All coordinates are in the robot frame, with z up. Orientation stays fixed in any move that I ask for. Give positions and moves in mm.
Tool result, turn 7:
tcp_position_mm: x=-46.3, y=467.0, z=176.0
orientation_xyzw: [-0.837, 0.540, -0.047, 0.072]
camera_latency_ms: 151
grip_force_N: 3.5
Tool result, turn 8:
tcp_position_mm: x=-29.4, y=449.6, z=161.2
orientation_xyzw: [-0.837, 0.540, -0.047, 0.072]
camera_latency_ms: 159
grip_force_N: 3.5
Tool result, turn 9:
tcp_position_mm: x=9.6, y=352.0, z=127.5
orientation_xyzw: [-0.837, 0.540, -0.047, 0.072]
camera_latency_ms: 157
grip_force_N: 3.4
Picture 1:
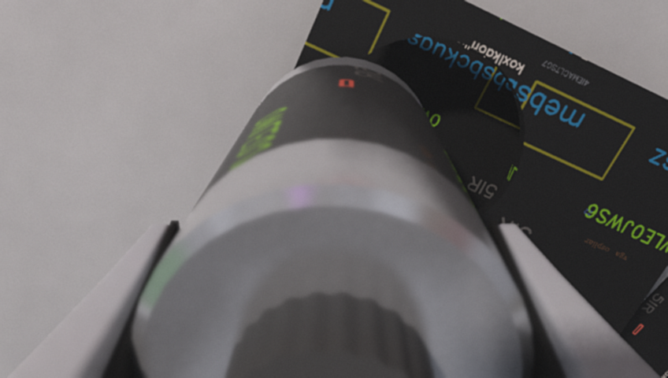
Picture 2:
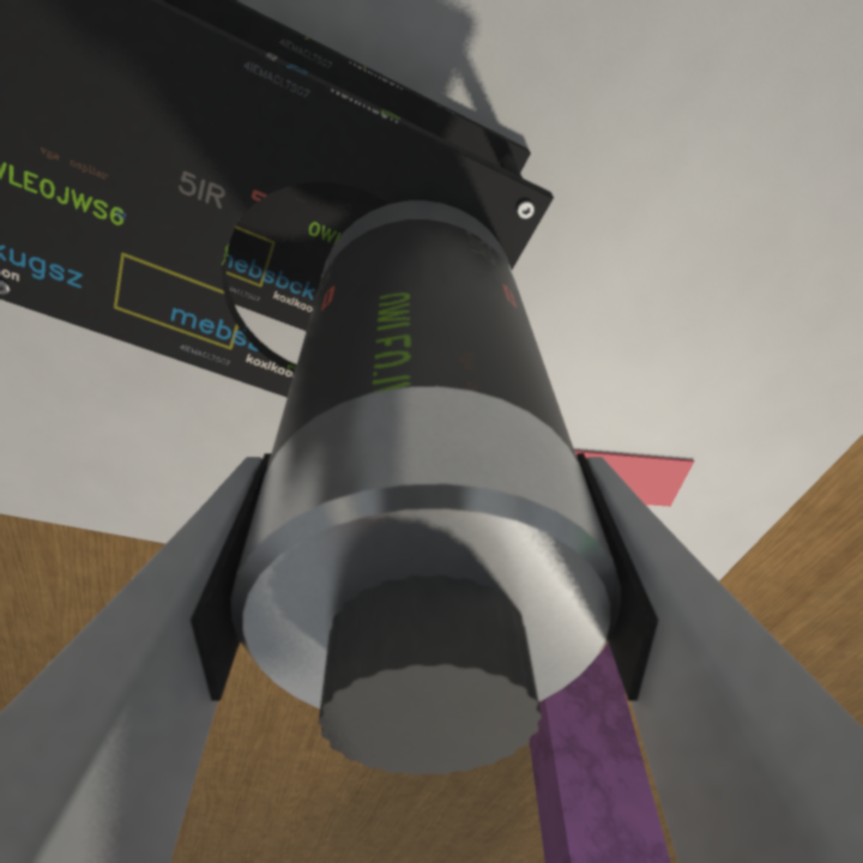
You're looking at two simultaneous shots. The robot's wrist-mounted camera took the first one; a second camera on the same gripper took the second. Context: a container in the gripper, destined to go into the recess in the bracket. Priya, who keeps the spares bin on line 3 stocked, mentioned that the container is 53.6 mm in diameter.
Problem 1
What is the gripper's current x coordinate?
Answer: 9.6
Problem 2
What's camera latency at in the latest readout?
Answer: 157 ms
